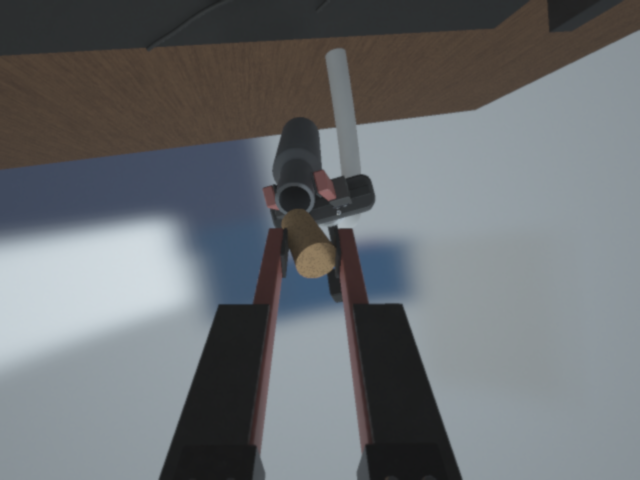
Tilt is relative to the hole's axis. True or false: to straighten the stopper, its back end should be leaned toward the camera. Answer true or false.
false
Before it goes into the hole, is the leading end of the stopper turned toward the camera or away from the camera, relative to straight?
away
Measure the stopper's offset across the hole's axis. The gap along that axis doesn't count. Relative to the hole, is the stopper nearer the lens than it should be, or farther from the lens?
Farther
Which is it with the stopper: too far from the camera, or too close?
Too far from the camera, 1.5 mm.
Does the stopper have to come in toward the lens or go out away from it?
in
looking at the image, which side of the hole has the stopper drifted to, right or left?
right
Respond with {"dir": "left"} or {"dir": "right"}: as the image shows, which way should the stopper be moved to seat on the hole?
{"dir": "left"}
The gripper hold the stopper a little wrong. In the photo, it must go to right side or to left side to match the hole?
Left side
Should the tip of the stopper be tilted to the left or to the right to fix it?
The tip should be tilted to the right.
